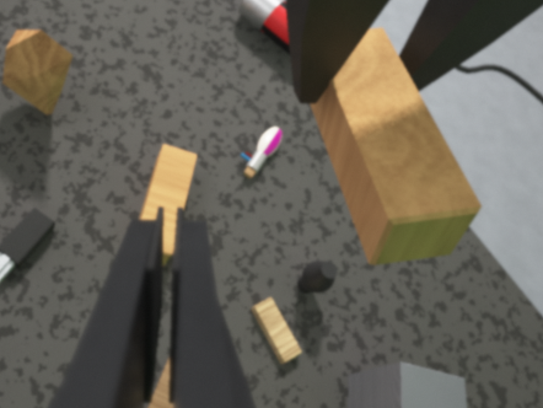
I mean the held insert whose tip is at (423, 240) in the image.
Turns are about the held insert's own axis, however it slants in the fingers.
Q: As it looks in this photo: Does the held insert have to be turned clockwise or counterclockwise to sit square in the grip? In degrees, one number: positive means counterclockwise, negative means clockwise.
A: -16
